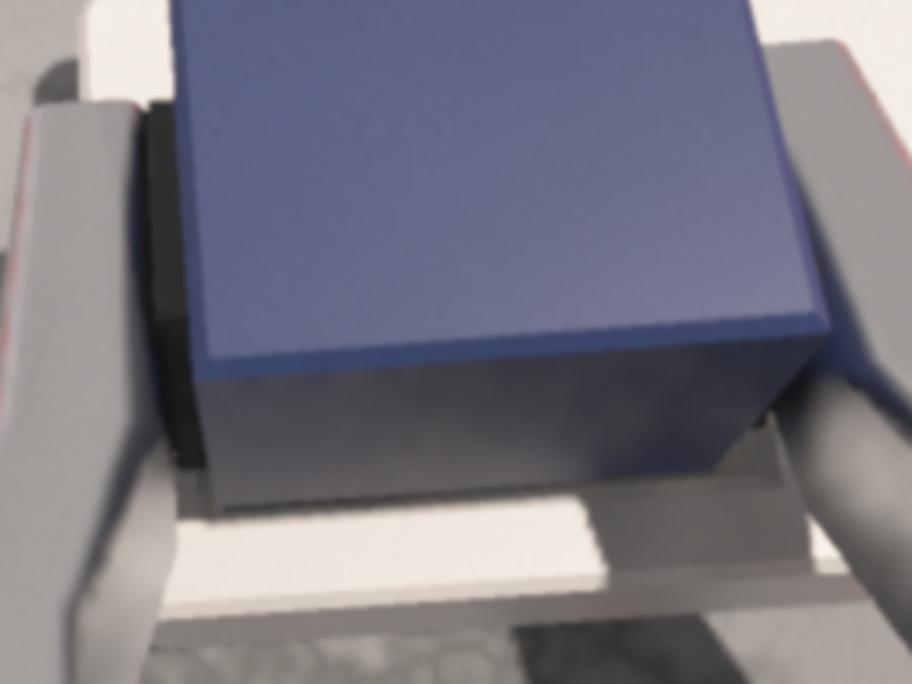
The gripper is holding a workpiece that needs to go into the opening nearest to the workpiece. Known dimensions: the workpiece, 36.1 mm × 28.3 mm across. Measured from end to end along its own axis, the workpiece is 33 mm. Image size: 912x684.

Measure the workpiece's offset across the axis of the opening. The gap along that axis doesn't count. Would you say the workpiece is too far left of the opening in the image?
Yes
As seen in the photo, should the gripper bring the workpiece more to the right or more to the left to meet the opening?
It should bring it more to the right.
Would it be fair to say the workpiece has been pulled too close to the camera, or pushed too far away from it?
pulled
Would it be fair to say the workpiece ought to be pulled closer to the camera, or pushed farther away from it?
pushed
